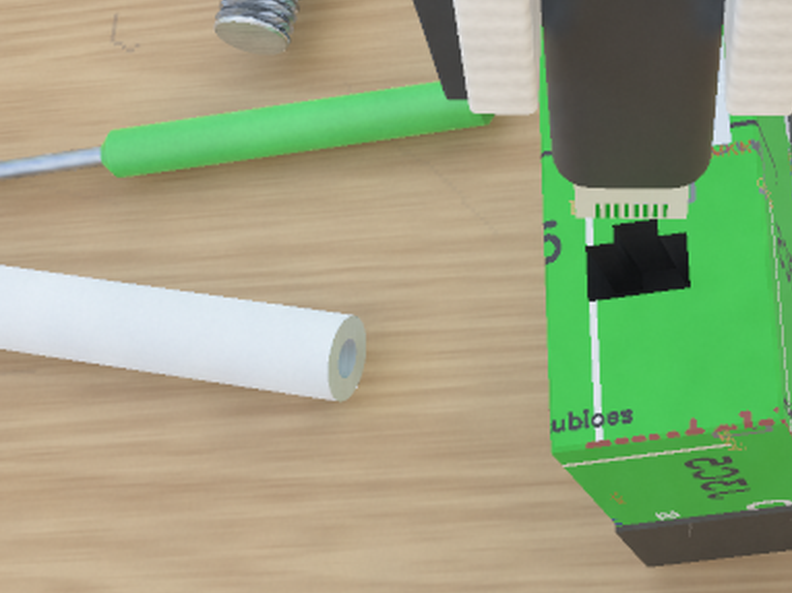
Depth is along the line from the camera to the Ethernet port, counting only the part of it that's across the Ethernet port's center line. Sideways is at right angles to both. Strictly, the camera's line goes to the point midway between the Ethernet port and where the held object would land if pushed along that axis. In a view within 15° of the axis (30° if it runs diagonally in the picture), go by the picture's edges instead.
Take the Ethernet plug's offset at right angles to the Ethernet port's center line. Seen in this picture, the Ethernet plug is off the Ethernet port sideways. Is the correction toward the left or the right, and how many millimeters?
Toward the left, 3.6 mm

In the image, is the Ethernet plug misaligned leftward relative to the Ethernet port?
No

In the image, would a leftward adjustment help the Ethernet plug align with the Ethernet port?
Yes

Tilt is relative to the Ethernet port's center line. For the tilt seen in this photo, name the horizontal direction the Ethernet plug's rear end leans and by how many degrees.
Right, 12°

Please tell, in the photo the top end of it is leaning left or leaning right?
right

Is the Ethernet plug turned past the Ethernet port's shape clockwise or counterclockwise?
clockwise
